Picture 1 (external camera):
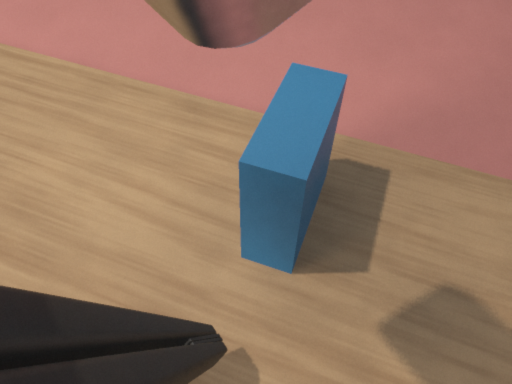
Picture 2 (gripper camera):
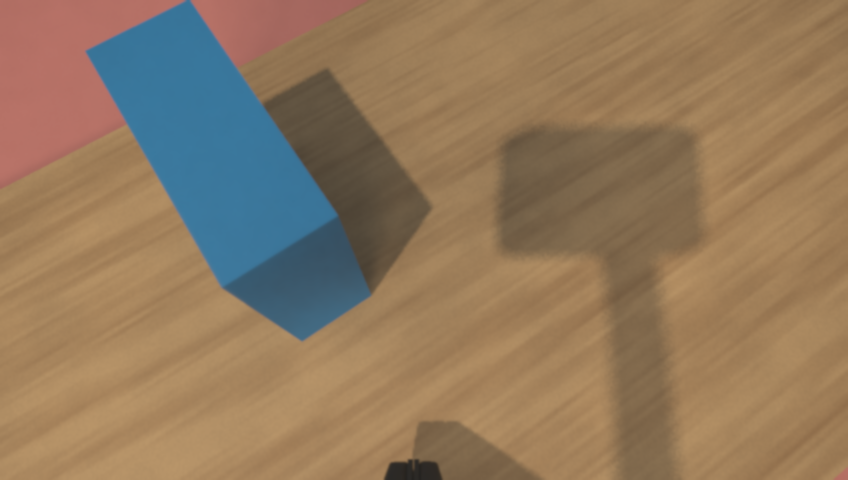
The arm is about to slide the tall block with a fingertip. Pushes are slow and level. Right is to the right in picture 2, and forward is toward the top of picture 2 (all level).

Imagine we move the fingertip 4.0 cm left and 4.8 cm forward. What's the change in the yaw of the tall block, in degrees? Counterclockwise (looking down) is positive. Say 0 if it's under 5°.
-13
